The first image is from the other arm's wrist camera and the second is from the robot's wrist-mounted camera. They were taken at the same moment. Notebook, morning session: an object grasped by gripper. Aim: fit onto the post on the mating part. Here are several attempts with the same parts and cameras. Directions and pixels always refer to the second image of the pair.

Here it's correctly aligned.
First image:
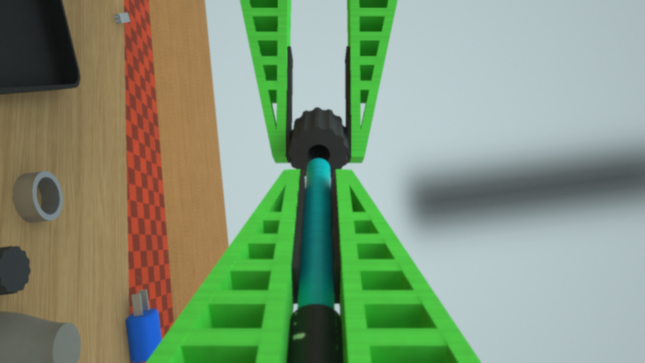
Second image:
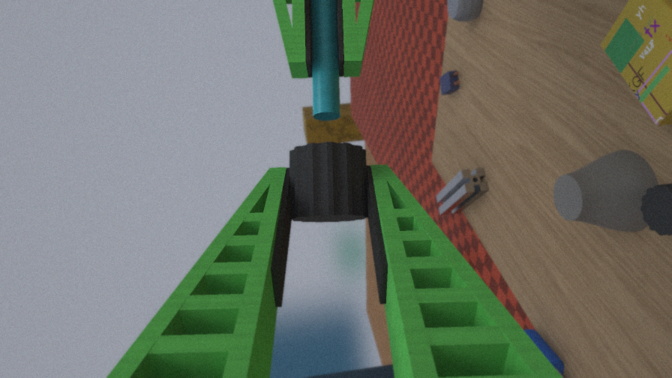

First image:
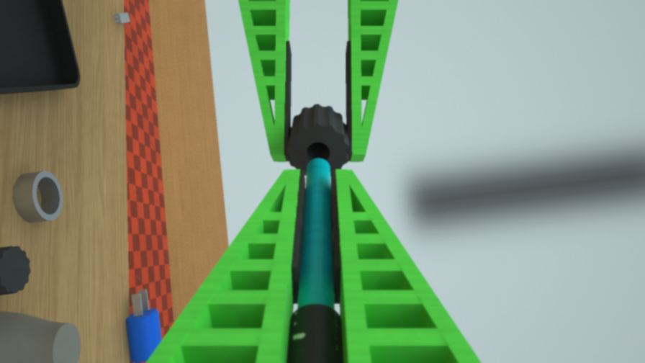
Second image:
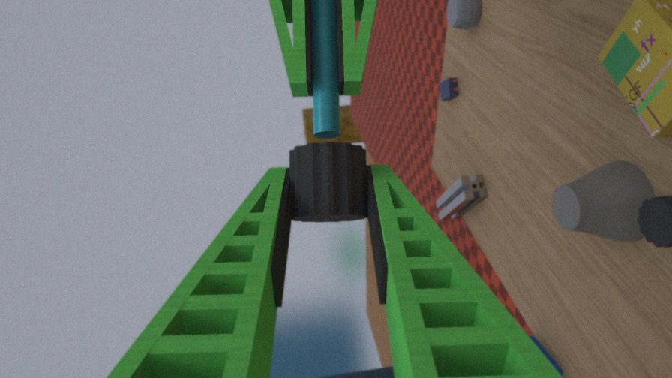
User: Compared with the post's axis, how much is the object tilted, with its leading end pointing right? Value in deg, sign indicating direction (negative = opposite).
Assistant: 0
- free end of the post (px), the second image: (327, 135)
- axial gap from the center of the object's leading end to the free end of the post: 5.5 mm

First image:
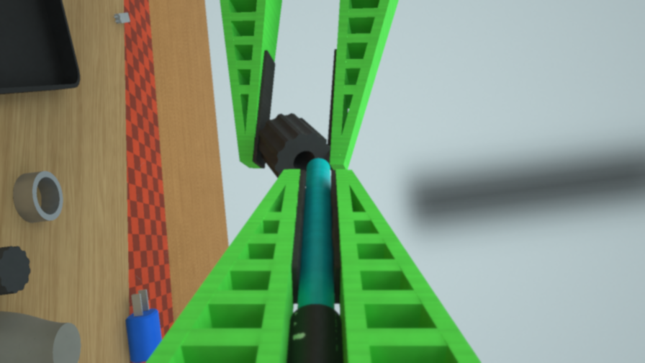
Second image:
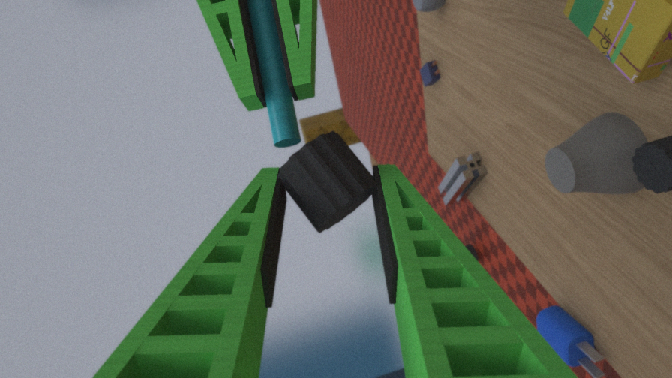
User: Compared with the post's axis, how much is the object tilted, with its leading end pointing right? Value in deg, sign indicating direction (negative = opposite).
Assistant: -26
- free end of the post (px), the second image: (287, 143)
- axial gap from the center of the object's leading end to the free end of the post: 4.9 mm

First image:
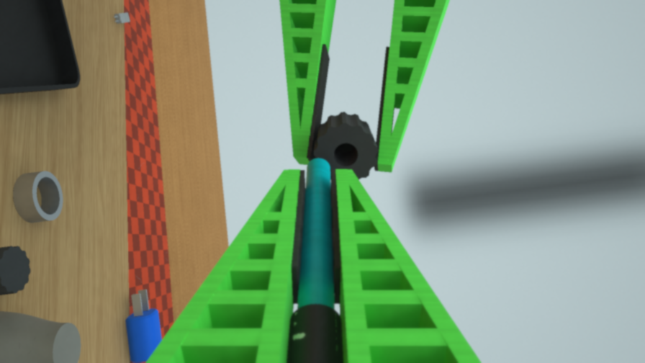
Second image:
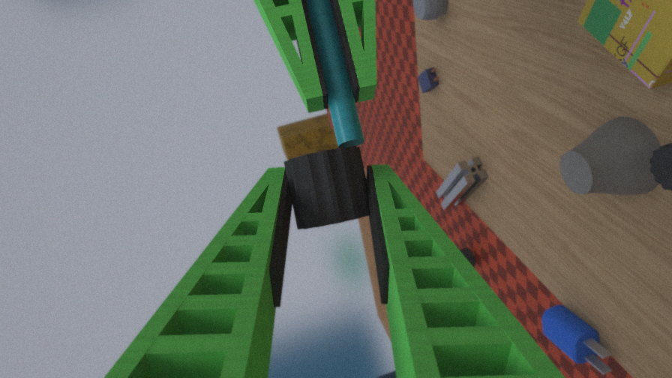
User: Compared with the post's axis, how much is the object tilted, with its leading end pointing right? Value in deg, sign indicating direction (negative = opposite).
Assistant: 1
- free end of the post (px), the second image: (351, 143)
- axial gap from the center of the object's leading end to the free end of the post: 2.2 mm

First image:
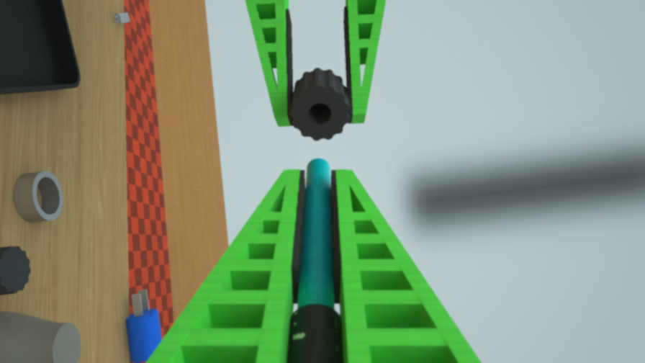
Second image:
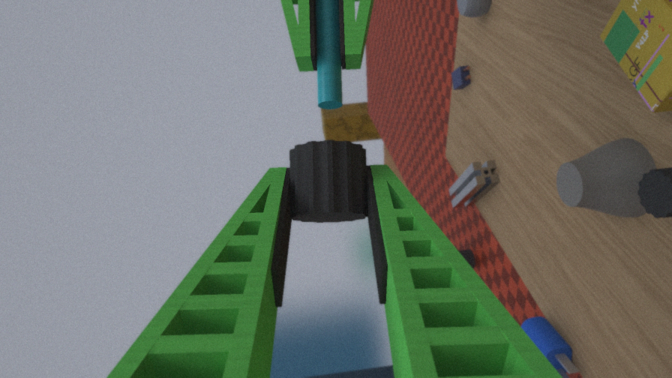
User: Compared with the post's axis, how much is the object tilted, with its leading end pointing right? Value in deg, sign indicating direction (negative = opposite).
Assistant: 0
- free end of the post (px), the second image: (330, 105)
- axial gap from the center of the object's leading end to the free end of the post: 17.2 mm
